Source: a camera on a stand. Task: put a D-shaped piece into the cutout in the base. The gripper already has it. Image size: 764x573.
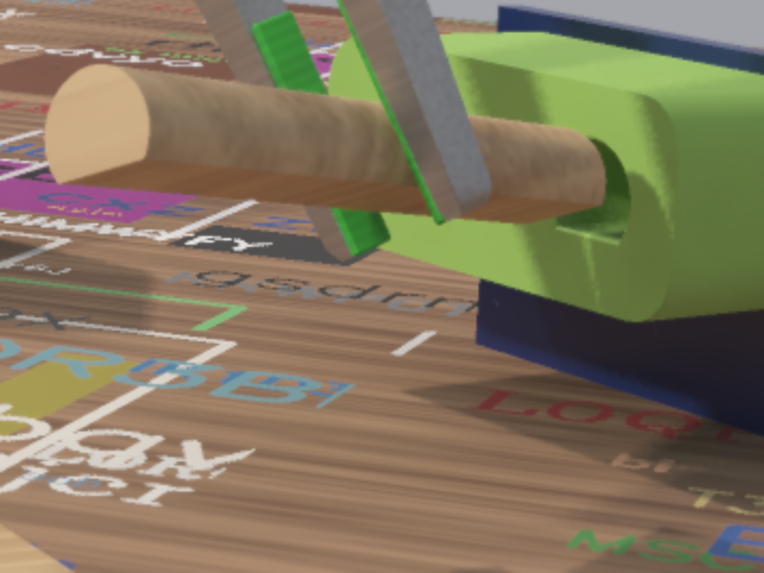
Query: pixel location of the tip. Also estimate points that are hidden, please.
(558, 183)
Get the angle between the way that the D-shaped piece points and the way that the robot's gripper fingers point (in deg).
71.8°
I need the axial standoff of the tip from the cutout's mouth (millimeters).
12.1 mm
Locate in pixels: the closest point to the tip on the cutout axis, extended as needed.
(511, 203)
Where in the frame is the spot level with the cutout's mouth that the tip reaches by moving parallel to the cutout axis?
(635, 178)
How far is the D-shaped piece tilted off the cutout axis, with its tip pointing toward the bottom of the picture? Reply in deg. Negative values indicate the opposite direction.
5.2
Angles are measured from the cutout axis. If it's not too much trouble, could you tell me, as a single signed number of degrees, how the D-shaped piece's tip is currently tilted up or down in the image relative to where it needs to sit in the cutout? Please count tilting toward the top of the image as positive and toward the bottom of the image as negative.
-5.2°
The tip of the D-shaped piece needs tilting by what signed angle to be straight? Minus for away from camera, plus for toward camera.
+16.8°
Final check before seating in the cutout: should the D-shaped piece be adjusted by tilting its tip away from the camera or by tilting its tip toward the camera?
It should be adjusted by tilting its tip 16.8° toward the camera.
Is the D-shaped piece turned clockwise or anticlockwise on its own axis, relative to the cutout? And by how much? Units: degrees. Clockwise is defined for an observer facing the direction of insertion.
anticlockwise, 22.1°
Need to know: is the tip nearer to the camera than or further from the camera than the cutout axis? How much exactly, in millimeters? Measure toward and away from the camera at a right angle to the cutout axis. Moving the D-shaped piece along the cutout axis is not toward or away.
nearer, 8.6 mm
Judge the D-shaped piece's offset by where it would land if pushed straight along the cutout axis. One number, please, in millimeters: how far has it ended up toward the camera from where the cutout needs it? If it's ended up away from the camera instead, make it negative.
+8.6 mm
